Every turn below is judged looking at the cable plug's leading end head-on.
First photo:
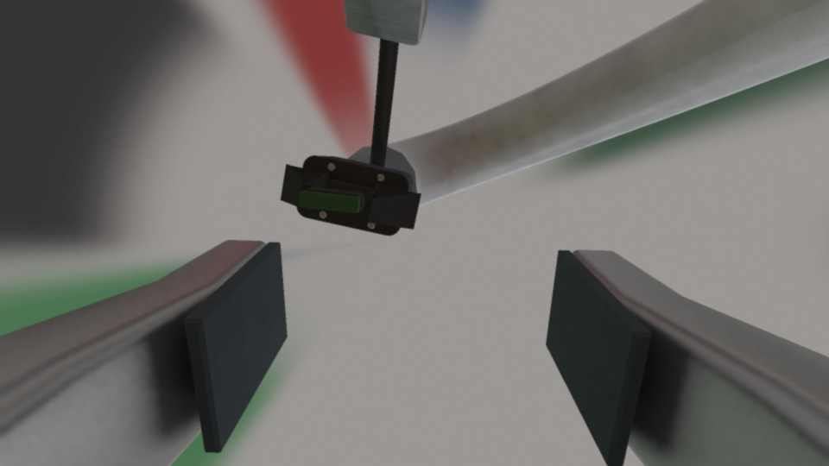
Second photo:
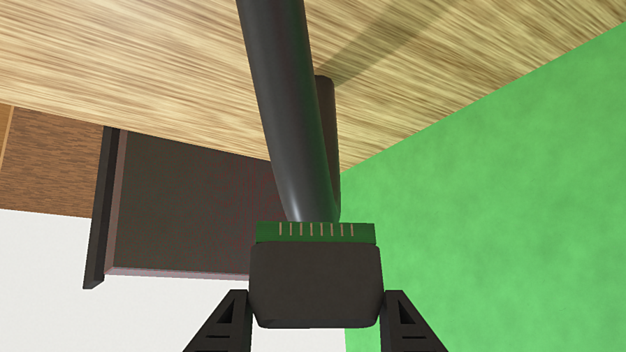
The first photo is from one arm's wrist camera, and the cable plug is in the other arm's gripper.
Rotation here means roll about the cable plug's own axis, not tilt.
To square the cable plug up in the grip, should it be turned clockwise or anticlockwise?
clockwise
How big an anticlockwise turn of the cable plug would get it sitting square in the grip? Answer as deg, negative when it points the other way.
-6
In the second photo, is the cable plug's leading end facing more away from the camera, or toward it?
away
